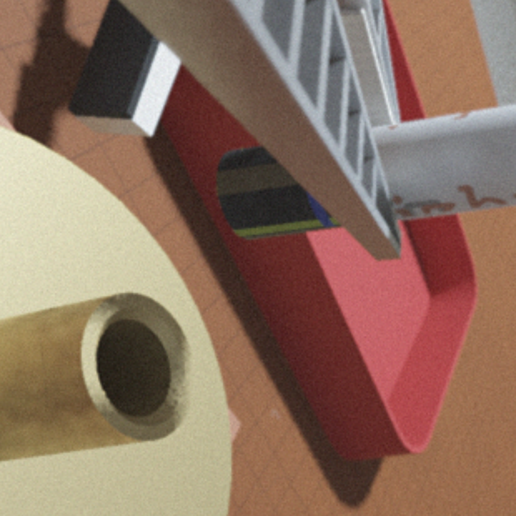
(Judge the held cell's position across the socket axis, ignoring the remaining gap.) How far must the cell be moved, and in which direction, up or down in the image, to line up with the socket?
23 mm down

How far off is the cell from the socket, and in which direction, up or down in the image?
23 mm up

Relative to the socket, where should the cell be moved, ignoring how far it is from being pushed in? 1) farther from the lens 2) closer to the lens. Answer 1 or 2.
2

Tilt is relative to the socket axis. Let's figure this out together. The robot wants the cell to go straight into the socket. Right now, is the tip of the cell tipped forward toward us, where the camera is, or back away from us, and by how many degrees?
Forward toward us, 3 degrees.

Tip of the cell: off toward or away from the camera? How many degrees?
Toward, 3°

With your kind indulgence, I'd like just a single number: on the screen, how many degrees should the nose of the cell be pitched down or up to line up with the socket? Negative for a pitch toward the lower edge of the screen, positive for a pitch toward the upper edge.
-5°

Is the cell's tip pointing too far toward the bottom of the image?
No
